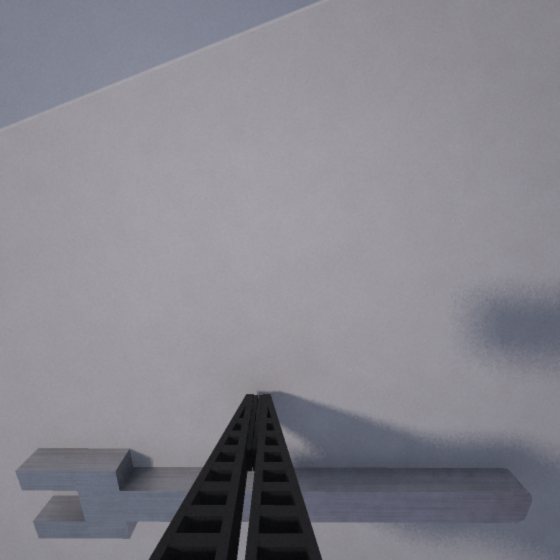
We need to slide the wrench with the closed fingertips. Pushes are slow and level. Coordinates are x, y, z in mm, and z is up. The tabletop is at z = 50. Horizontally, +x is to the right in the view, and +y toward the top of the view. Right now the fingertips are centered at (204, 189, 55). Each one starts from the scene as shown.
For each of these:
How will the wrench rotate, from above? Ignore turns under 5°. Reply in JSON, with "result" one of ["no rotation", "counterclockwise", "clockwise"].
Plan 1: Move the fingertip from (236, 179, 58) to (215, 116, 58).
{"result": "clockwise"}
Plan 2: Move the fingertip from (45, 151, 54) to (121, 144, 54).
{"result": "no rotation"}
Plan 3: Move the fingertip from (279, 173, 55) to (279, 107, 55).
{"result": "clockwise"}
